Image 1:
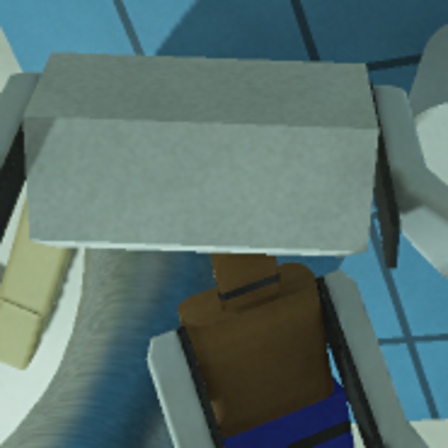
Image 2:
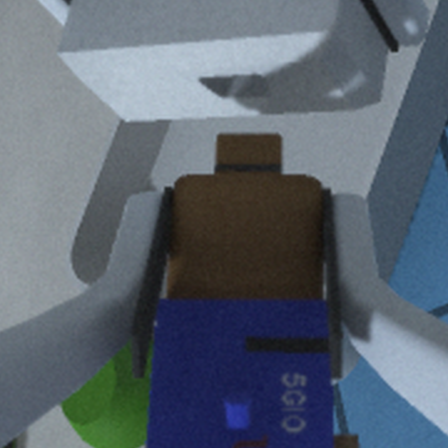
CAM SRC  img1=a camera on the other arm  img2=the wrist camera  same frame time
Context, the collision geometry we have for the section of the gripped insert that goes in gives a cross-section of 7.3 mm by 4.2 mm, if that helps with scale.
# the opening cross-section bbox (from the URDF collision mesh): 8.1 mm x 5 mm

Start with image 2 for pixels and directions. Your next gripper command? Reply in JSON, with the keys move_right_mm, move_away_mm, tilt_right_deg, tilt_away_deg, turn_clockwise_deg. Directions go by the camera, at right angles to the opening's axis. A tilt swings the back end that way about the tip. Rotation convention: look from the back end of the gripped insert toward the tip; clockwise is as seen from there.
{"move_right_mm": -2.5, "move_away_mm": -3.7, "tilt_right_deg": -8, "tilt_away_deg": 11, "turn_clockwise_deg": -22}
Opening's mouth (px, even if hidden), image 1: (234, 229)
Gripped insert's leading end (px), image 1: (237, 243)
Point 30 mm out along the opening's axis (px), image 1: (227, 446)
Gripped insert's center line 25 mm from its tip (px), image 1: (273, 429)
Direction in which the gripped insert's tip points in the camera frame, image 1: [-0.17, -0.94, -0.30]
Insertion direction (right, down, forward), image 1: [0.04, -0.92, -0.40]
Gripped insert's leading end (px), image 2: (249, 143)
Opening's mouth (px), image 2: (237, 86)
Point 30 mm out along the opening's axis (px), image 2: (184, 350)
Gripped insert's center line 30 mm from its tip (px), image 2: (242, 397)
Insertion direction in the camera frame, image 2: [0.16, -0.90, 0.39]
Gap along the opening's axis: 5 mm
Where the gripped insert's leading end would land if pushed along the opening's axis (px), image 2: (256, 106)
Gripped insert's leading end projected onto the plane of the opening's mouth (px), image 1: (238, 207)

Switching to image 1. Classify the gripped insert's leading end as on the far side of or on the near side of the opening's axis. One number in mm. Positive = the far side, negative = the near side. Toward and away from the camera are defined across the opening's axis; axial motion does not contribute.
4

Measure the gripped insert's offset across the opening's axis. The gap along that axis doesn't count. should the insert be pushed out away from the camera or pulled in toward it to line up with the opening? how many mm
pulled in toward the camera, 4 mm
